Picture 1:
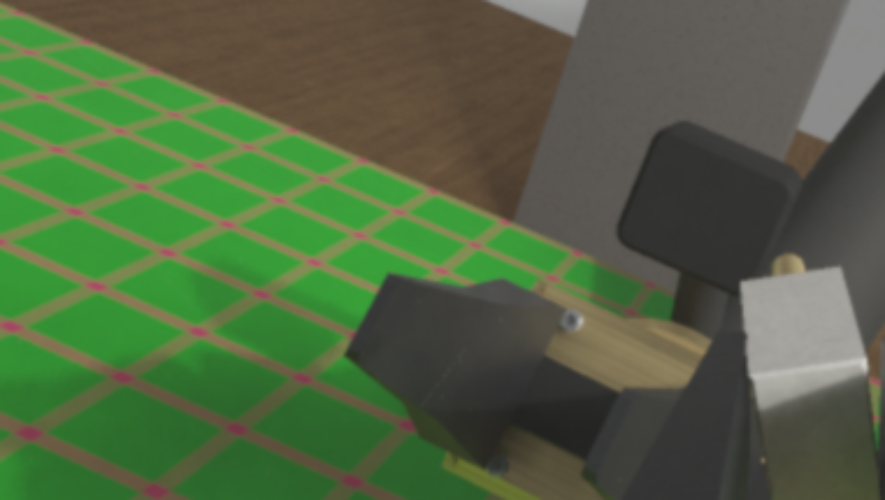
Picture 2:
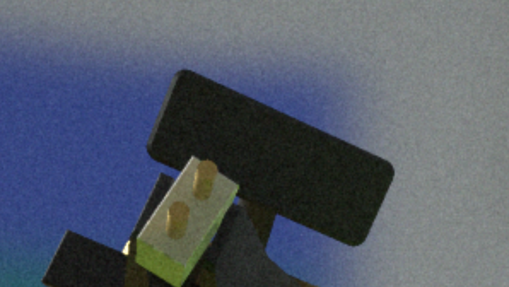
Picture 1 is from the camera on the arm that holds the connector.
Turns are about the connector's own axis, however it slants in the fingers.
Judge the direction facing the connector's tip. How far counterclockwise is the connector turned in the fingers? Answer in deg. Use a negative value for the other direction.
-8
